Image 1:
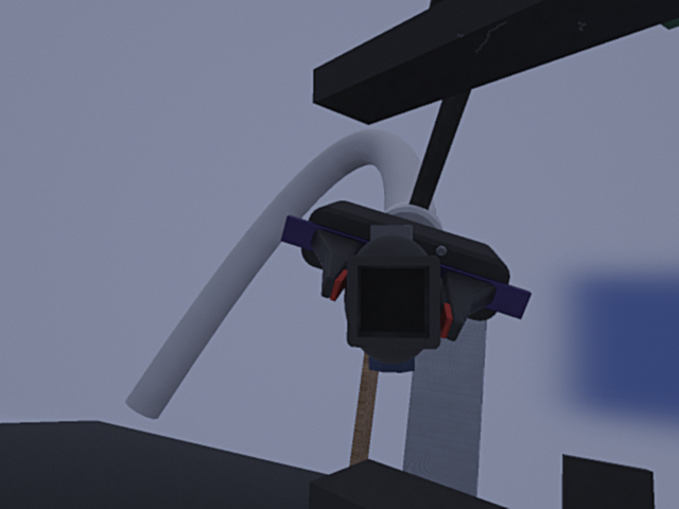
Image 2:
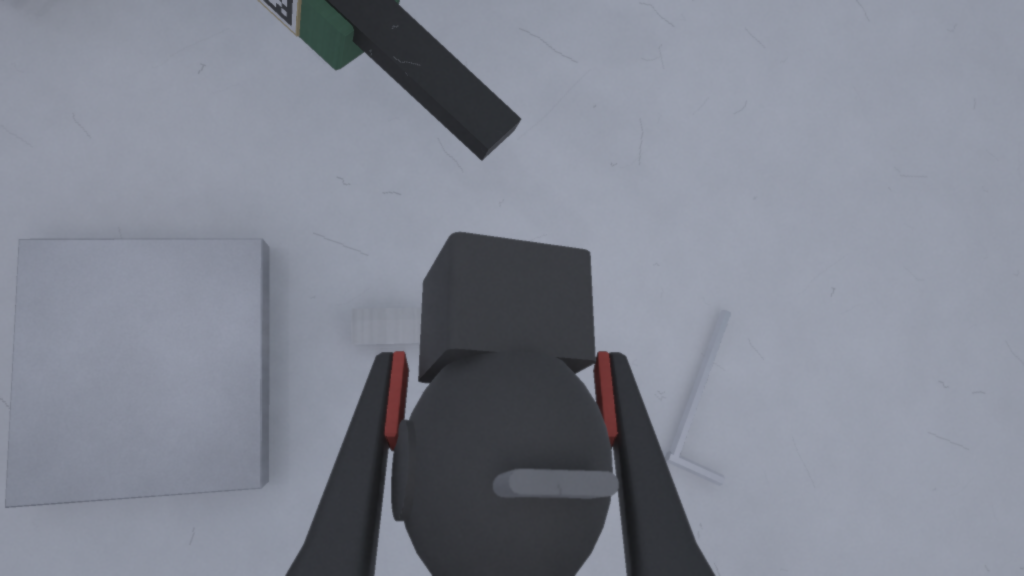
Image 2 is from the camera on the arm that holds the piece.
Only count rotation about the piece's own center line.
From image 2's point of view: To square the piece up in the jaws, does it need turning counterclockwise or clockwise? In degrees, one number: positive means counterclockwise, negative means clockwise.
+18
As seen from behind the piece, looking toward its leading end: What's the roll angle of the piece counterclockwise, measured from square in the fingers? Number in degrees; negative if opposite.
-18
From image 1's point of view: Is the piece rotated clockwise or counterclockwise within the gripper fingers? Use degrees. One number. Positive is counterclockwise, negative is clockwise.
+18
